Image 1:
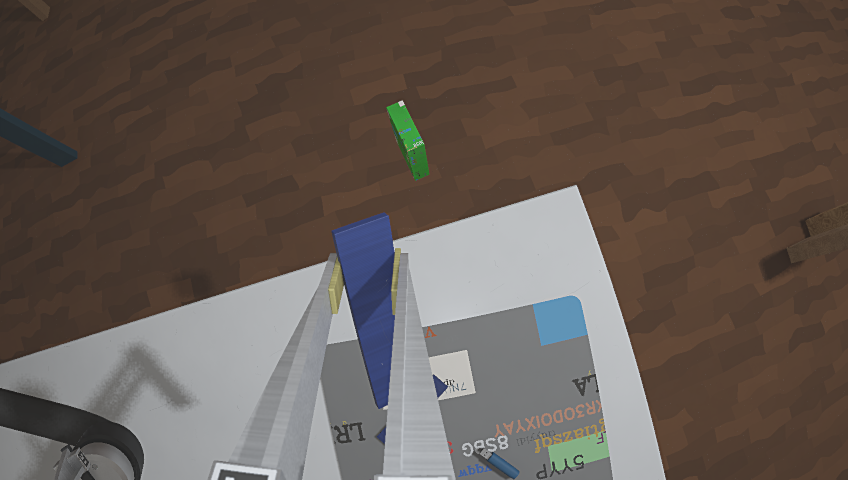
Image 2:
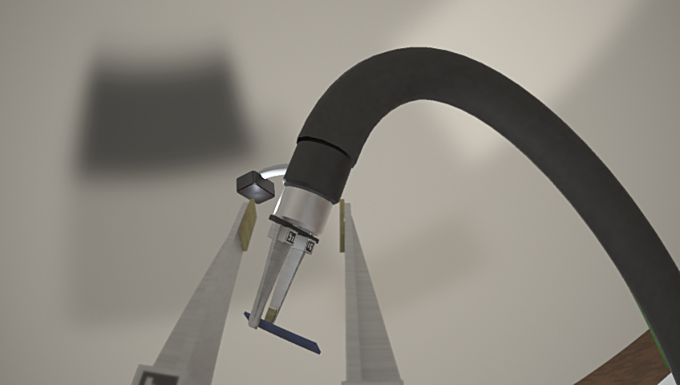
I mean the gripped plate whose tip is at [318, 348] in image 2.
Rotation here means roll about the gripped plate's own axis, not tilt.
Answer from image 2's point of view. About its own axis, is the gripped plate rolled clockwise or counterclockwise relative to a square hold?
clockwise

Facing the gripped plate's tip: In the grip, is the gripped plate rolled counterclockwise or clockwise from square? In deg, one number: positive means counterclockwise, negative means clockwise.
-29

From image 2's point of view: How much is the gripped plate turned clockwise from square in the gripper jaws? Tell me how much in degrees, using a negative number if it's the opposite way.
29

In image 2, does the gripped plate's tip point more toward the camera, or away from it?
toward

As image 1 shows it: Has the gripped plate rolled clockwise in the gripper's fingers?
no
